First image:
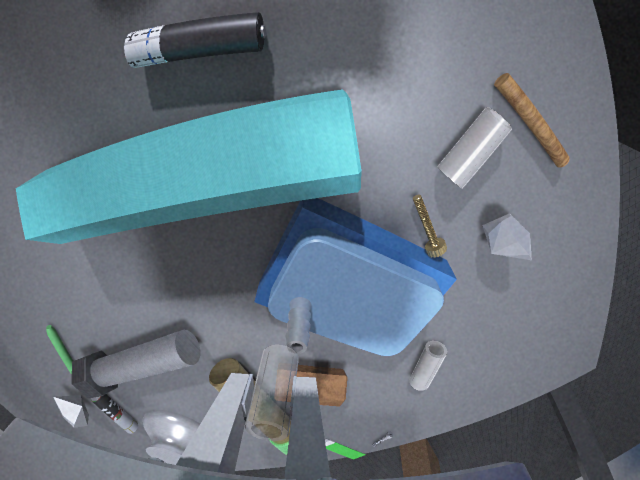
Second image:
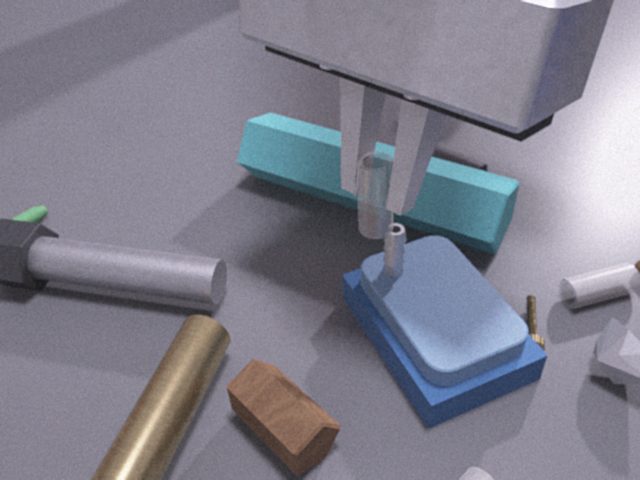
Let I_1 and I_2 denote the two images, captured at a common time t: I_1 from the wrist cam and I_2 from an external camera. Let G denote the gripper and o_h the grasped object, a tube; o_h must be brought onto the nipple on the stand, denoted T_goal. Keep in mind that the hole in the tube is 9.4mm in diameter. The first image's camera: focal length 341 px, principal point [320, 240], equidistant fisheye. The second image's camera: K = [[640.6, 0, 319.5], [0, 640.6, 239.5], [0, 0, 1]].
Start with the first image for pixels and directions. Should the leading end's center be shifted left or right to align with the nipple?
right
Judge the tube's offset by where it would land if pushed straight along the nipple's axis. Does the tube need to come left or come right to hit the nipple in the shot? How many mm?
Right, 5 mm
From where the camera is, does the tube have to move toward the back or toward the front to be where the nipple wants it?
front
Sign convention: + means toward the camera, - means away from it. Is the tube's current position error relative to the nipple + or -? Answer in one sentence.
The error is -.
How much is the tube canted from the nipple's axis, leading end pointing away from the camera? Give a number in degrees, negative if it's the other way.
+1
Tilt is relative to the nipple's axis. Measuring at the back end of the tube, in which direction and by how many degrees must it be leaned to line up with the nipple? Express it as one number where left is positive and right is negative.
-3°
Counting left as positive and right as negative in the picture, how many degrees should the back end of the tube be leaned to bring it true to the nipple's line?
-3°
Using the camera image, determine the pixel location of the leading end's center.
[280, 356]
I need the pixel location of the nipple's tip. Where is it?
[296, 347]
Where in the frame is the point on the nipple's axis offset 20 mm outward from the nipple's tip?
[292, 393]
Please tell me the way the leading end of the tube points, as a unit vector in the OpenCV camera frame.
[0.06, -0.49, 0.87]
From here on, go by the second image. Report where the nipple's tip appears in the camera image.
[395, 229]
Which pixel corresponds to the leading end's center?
[375, 228]
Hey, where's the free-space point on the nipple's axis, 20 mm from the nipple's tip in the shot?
[397, 189]
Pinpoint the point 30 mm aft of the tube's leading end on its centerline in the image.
[374, 164]
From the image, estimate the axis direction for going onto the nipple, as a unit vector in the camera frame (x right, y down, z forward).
[0.04, 0.74, 0.67]
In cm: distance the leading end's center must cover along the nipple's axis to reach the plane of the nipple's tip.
0.0 cm
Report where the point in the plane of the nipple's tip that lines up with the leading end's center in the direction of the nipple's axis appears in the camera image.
[375, 229]
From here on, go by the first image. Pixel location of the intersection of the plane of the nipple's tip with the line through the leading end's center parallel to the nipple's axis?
[280, 355]
